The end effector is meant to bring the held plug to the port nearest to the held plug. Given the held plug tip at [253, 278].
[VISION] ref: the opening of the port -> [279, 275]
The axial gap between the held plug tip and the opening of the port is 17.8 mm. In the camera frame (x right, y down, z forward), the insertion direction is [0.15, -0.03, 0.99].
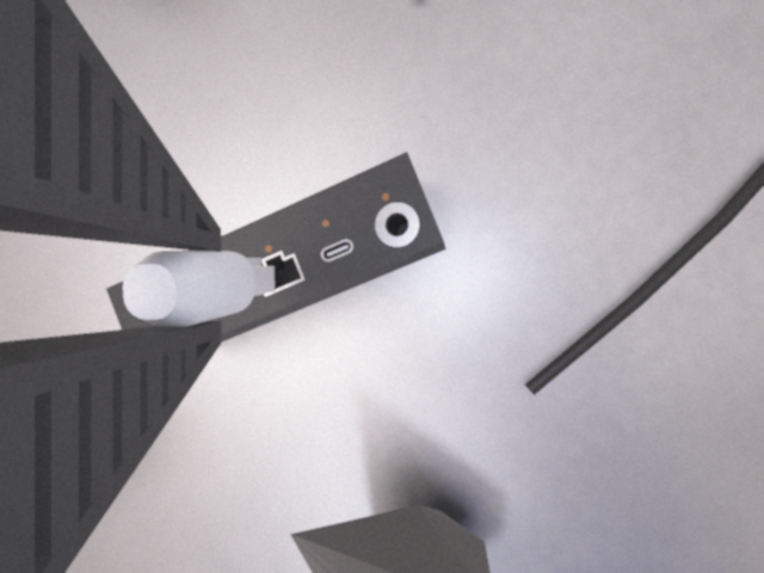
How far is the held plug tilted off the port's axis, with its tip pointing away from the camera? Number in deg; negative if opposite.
1
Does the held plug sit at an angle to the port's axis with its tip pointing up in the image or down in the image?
Up
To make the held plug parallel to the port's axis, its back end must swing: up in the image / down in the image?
Up
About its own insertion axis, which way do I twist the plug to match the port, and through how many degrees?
Counterclockwise, through 22 degrees.
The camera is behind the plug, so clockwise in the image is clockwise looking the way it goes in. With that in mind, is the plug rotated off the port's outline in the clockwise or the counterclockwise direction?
It's rotated off in the clockwise direction.
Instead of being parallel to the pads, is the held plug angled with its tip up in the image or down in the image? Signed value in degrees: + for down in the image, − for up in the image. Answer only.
-4
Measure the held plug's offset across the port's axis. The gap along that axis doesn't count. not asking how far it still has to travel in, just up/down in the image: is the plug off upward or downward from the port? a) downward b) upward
a
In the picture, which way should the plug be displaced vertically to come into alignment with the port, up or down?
Up
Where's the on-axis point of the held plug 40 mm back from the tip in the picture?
[157, 290]
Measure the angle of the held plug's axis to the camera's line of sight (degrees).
24 degrees
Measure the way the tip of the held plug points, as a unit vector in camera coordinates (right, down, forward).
[0.14, -0.07, 0.99]
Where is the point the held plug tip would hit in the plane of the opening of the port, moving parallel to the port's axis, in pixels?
[278, 278]
